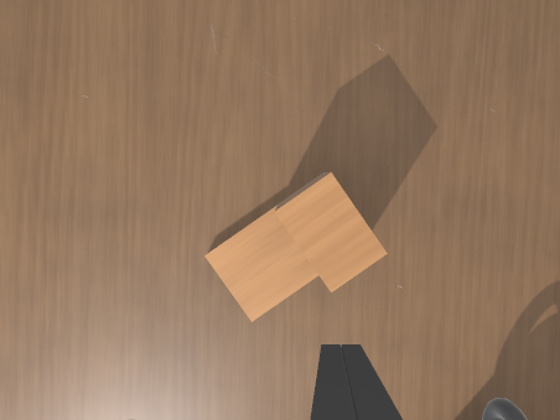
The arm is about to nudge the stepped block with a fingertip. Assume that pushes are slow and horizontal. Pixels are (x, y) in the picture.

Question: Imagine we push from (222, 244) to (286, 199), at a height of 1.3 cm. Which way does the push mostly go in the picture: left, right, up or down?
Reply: right

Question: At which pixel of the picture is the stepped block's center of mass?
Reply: (312, 234)

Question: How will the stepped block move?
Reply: It slides, and turns clockwise by about 15° (seen from above).
